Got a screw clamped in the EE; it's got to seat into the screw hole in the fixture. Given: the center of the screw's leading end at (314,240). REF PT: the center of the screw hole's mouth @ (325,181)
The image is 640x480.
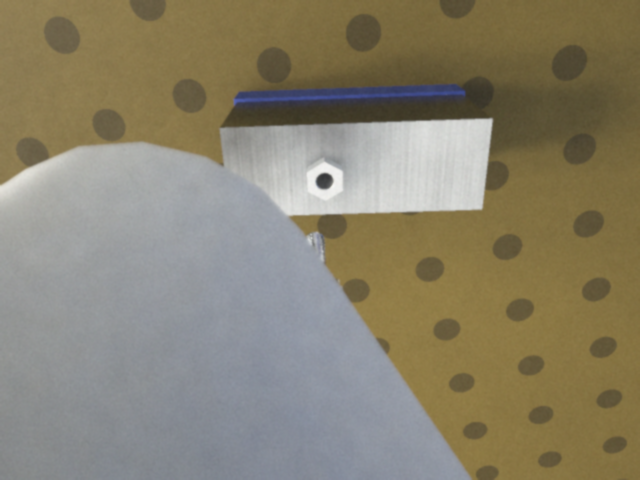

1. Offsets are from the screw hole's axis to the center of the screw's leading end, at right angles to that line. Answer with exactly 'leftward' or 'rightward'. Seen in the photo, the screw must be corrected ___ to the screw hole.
rightward
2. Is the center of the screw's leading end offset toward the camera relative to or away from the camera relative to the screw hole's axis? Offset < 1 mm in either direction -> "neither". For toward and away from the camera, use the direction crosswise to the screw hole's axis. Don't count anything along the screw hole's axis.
Away
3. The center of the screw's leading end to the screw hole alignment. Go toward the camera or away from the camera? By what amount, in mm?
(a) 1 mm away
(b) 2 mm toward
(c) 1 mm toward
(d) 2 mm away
b
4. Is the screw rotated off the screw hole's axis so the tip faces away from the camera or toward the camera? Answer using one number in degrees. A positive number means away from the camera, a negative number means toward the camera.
-0.3
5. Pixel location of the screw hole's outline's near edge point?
(325,173)
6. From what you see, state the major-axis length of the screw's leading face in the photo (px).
20 px
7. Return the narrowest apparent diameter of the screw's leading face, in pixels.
17 px
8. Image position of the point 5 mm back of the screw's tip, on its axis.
(314,248)
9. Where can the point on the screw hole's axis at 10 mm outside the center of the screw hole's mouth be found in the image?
(325,191)
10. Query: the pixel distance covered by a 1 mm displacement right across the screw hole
2.7
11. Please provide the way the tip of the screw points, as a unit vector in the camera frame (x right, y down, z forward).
[0.00, -0.46, 0.89]
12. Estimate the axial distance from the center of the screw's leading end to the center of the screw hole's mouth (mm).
45 mm
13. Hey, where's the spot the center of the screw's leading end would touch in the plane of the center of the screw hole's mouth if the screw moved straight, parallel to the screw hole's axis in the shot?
(315,187)
